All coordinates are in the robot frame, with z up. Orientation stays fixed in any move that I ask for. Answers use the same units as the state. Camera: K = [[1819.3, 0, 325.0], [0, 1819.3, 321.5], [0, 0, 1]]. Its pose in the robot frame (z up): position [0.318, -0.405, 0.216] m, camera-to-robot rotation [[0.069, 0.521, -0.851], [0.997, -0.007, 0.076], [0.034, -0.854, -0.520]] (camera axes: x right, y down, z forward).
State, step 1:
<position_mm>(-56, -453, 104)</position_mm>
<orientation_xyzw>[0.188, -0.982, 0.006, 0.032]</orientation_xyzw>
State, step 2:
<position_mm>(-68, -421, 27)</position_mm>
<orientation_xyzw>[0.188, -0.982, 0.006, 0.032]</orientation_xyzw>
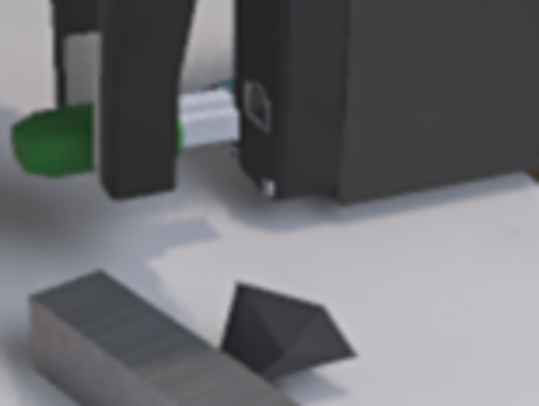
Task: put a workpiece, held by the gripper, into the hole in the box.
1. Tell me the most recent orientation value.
[0.188, -0.982, 0.006, 0.032]
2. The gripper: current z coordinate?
27 mm
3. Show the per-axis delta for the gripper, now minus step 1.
(-12, 32, -77)
